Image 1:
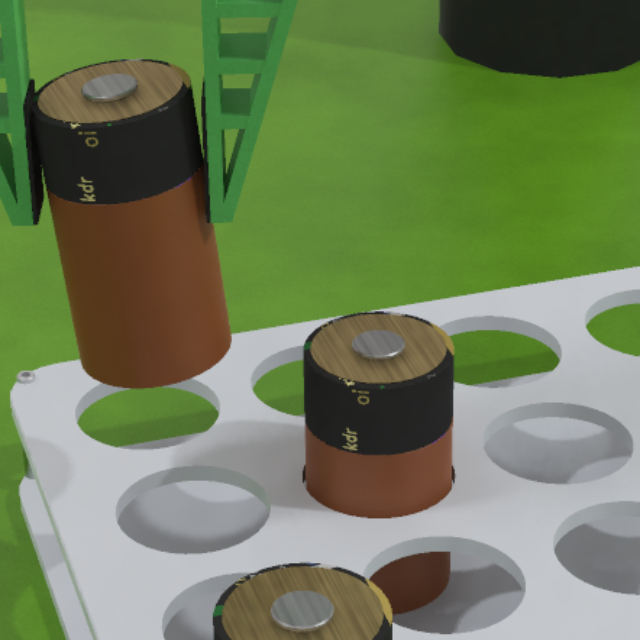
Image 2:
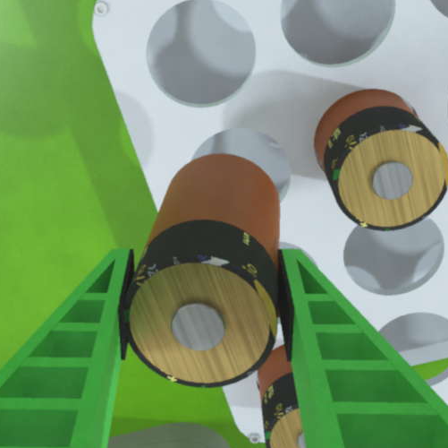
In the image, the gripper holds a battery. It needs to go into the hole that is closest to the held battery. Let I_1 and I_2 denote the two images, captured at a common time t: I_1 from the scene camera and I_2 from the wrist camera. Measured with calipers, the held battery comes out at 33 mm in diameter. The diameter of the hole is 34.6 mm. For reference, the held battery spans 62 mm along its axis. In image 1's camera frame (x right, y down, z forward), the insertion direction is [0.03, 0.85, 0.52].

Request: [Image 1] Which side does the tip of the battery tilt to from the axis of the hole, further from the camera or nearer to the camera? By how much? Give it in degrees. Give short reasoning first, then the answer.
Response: If it were straight, the battery would be seen about 59° from end-on
It's seen about 61° from end-on
Its rear end leans 61 - 59 = 2° further from the camera, so its tip points nearer to the camera
=> nearer, 2 deg

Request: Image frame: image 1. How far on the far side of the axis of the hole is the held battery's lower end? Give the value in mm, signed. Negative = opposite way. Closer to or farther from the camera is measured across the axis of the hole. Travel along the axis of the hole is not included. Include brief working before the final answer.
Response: Image 1: tip at (156, 349), hole at (193, 508)
Image 2: tip at (222, 207), hole at (239, 176)
Let g be the gap along the axis, d the offset away from image 1's camera, and s the offset to the right in image 1
s ≈ -6.1 mm
In image 1 it looks 34.6 mm out along the axis: 0.82 g + 0.57 d = 34.6
In image 2 it looks 8.0 mm out along the axis: 0.38 g - 0.92 d + 0.04 s = 8.0
Solving: g = 37.6 mm, d = 6.6 mm
=> 6.6

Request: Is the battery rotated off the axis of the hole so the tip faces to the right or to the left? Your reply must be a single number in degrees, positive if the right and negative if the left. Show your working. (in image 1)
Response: Tip at (156, 349)
50 mm back along its center line: (118, 140)
If it were straight, that would be at (143, 139)
The difference has a component of 25.0 px to the left
At about 4.89 px/mm, that's 25.0 / 4.89 = 5.1 mm
Its rear end leans asin(5.1 / 50) = 6° that way, so its tip points to the right
=> 6
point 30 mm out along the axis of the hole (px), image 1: (187, 393)
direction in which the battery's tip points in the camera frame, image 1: [0.13, 0.85, 0.51]
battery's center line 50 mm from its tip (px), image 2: (203, 298)
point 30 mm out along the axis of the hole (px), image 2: (243, 215)
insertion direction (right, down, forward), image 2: [0.05, -0.41, 0.91]
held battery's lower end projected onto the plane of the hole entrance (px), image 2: (219, 160)
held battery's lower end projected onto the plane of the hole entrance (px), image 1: (164, 493)
